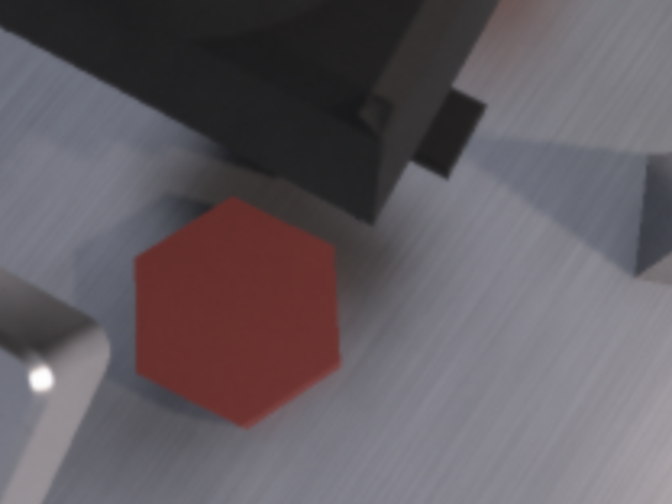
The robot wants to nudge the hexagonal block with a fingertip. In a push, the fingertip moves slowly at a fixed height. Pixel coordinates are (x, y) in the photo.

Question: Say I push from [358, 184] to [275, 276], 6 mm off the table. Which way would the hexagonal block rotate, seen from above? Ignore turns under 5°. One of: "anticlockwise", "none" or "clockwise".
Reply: none
